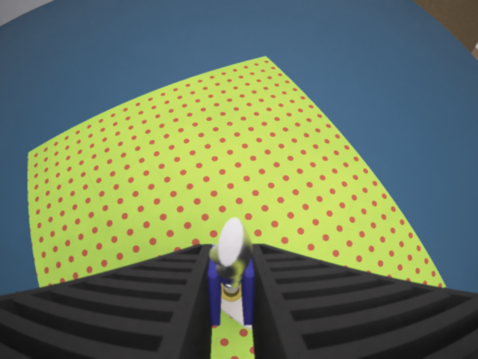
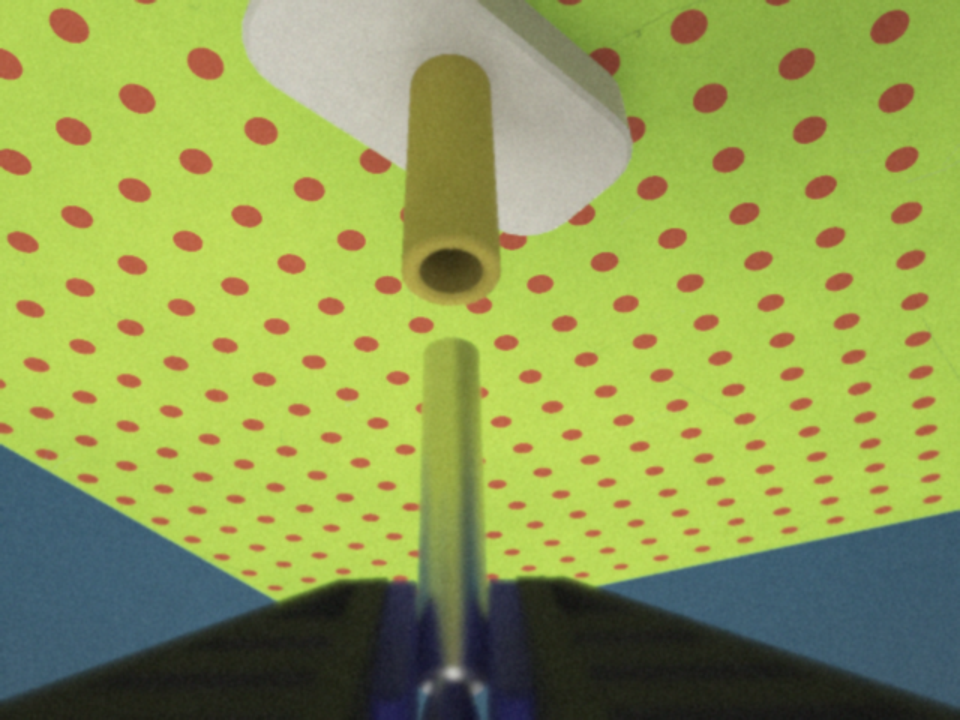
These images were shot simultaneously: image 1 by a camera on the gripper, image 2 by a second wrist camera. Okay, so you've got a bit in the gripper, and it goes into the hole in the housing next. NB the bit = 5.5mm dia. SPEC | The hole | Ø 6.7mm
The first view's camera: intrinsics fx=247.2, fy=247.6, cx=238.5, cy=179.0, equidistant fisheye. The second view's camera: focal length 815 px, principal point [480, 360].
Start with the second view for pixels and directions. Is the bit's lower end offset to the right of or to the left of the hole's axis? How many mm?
0 mm

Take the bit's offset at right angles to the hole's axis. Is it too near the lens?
No

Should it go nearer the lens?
Yes
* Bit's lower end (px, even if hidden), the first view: [231, 286]
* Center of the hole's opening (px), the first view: [231, 289]
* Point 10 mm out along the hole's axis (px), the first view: [231, 287]
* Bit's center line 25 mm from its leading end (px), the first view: [231, 280]
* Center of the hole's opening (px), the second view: [451, 274]
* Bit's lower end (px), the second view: [451, 351]
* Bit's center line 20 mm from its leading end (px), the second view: [452, 539]
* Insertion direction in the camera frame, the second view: [-0.03, -0.78, 0.63]
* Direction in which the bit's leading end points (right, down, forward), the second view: [-0.03, -0.78, 0.63]
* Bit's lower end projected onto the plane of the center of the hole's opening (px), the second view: [451, 279]
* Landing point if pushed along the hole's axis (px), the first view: [231, 287]
